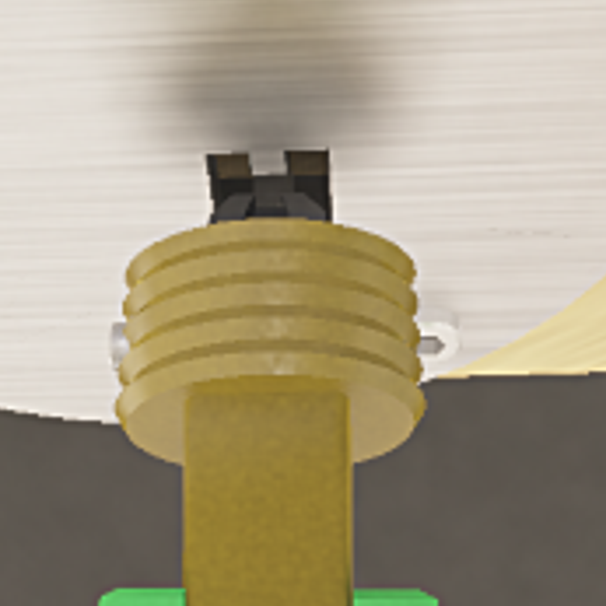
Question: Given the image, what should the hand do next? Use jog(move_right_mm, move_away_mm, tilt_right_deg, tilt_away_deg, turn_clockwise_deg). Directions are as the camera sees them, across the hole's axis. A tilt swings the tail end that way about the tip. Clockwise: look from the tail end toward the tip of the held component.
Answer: jog(0.0, 0.0, 0, 0, 0)
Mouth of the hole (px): [270, 191]
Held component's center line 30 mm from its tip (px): [268, 543]
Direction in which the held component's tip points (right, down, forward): [0.01, -0.72, 0.70]
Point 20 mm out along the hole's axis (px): [269, 392]
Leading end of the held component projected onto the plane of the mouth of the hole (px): [270, 191]
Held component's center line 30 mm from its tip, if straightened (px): [268, 544]
